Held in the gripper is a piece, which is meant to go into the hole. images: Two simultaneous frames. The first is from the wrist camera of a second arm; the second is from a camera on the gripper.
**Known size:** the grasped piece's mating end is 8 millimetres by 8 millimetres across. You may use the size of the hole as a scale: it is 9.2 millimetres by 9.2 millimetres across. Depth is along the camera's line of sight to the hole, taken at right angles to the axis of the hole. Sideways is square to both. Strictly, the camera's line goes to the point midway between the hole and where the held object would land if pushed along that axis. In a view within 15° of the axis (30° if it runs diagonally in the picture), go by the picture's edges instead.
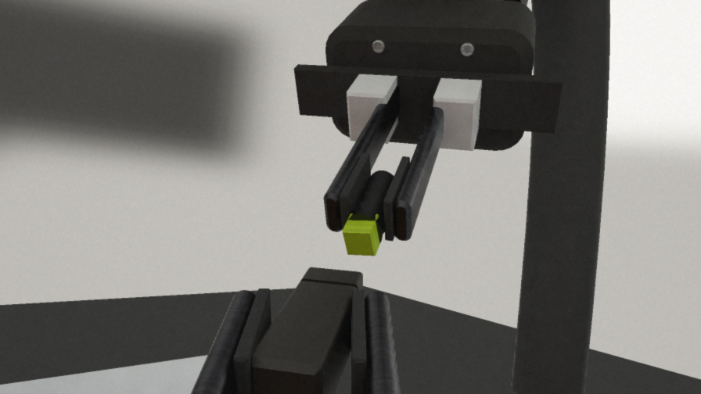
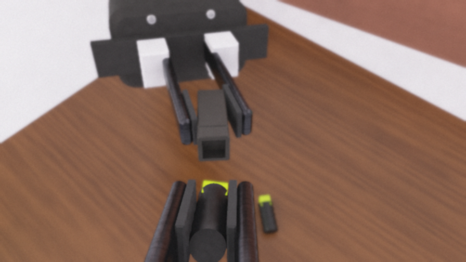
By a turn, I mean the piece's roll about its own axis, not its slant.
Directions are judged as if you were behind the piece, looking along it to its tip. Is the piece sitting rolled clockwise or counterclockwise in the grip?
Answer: clockwise

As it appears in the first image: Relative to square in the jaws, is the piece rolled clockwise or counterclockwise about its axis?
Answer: counterclockwise

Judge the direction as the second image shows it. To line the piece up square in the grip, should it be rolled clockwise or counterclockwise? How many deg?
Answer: counterclockwise, 7°

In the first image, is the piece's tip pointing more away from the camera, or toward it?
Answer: toward

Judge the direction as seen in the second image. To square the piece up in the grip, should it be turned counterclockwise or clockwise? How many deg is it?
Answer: counterclockwise, 7°
